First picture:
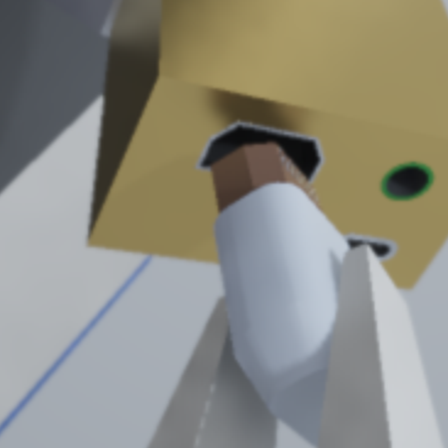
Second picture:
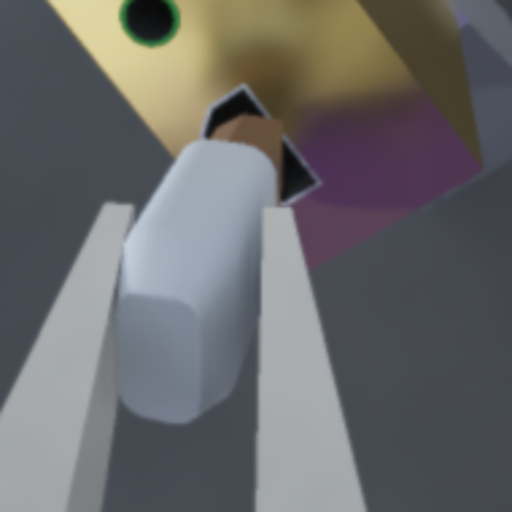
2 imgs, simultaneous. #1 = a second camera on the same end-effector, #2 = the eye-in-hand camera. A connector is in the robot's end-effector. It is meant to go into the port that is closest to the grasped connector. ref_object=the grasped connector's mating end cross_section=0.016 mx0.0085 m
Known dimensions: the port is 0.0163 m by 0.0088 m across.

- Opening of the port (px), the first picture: [265, 154]
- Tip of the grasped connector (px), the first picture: [268, 181]
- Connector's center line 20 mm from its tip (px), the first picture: [299, 303]
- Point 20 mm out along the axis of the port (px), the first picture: [279, 275]
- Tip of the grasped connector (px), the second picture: [249, 171]
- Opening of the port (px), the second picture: [254, 152]
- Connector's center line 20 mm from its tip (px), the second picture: [201, 269]
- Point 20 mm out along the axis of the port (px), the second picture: [228, 244]
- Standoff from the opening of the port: 5.0 mm
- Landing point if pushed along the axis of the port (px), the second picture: [254, 151]
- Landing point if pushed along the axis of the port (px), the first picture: [265, 155]
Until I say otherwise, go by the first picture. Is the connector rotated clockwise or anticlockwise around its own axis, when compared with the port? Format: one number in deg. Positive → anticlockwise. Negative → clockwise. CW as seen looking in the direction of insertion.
-38
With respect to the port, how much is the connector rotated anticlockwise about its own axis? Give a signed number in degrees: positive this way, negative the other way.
-38
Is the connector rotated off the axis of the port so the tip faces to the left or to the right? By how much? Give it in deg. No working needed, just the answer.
Left, 6°
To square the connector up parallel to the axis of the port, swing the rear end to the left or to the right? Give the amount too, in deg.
Left, 6°
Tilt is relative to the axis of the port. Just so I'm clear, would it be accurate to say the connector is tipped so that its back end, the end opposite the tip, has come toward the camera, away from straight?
Yes
